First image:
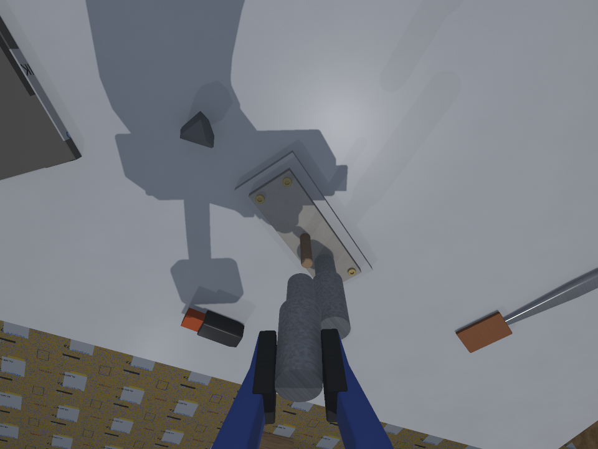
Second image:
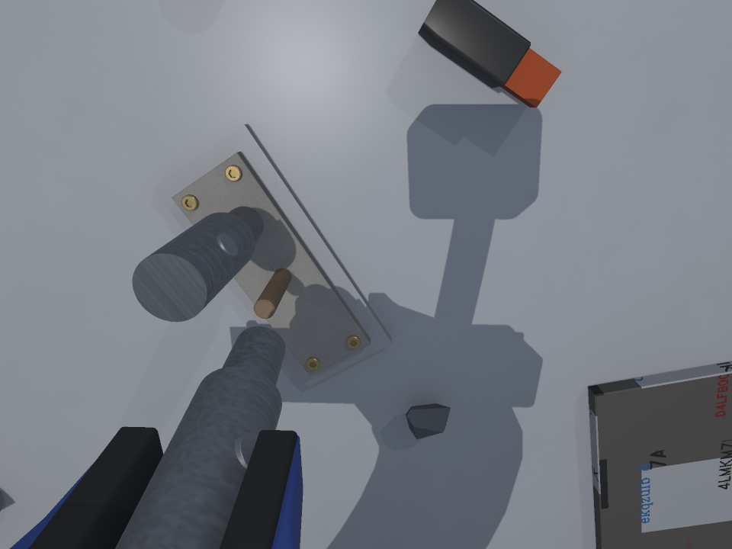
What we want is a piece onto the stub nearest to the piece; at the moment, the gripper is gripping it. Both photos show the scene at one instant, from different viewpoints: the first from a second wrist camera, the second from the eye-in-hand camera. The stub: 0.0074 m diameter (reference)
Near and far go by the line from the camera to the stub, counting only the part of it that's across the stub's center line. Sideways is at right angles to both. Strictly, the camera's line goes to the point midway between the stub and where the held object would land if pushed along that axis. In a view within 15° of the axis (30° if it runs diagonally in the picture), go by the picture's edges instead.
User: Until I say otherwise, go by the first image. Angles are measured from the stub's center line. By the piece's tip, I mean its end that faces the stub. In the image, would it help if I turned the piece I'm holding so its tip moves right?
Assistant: No

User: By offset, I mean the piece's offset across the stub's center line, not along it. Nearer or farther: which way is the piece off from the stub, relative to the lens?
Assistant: Nearer

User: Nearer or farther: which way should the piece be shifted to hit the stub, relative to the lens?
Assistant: Farther

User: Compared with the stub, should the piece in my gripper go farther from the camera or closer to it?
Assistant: It should go farther from the camera.

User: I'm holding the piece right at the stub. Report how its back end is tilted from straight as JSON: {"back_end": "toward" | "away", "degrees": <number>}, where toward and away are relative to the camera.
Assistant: {"back_end": "toward", "degrees": 1.9}

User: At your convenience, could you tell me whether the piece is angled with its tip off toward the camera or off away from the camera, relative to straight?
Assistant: Away

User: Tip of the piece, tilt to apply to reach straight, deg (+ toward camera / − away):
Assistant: 1.9°

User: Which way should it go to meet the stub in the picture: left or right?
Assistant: Right
